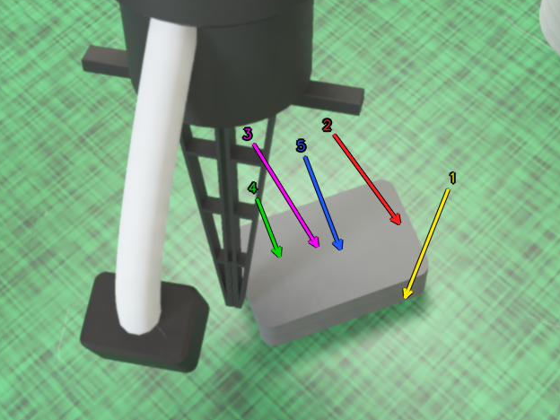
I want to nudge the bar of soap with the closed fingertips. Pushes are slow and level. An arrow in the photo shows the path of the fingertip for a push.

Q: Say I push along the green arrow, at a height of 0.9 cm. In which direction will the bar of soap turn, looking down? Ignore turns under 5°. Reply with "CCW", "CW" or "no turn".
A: CCW
